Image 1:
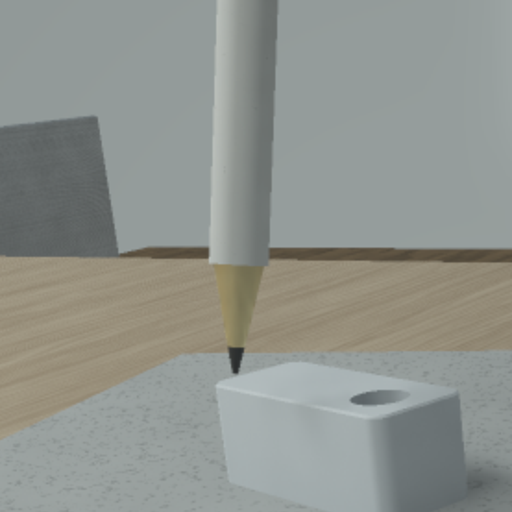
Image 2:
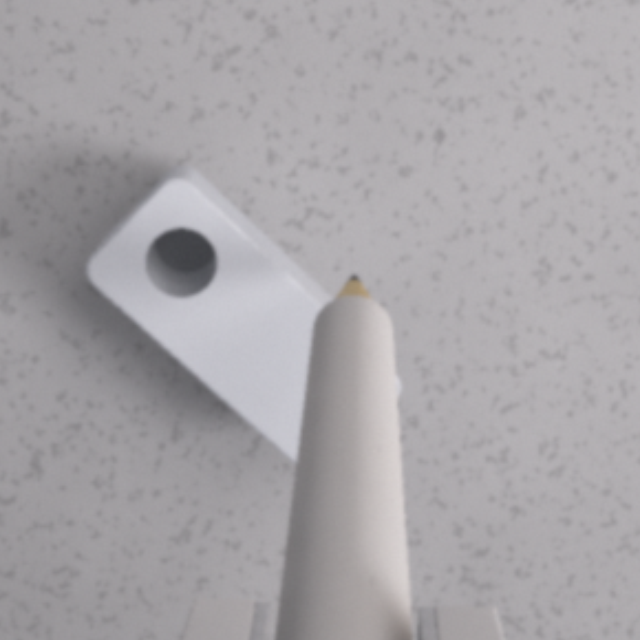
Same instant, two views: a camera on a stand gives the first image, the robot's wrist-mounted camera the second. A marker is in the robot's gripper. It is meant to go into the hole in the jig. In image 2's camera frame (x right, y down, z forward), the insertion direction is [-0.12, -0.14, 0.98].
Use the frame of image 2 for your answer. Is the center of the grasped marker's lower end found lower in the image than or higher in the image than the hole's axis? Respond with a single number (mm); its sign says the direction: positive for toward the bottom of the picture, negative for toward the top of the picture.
+2.5
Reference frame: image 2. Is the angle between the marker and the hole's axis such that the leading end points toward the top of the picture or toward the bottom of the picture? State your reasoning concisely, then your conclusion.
Leading end at [354, 277]
50 mm back along its center line: [351, 381]
If it were straight, that would be at [390, 339]
The difference has a component of 42.7 px toward the bottom of the picture
At about 5.53 px/mm, that's 42.7 / 5.53 = 7.7 mm
Its tail end leans asin(7.7 / 50) = 9° that way, so its leading end points toward the top of the picture
Answer: Up
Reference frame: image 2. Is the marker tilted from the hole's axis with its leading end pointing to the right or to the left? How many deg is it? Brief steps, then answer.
Leading end at [354, 277]
50 mm back along its center line: [351, 381]
If it were straight, that would be at [390, 339]
The difference has a component of 38.0 px to the left
At about 5.66 px/mm, that's 38.0 / 5.66 = 6.7 mm
Its tail end leans asin(6.7 / 50) = 8° that way, so its leading end points to the right
Answer: Right, 8°
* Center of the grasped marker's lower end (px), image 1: [235, 373]
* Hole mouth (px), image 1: [379, 397]
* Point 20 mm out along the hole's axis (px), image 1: [372, 324]
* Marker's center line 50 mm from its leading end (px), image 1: [241, 185]
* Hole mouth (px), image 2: [181, 262]
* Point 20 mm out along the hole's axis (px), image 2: [176, 282]
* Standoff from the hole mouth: 9.0 mm
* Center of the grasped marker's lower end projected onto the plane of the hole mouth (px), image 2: [349, 269]
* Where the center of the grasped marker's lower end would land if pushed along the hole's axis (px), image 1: [239, 405]
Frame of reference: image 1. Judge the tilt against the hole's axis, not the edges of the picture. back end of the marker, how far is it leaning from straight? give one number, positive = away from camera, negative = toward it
+8°
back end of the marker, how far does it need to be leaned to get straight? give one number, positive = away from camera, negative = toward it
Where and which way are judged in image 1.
-8°
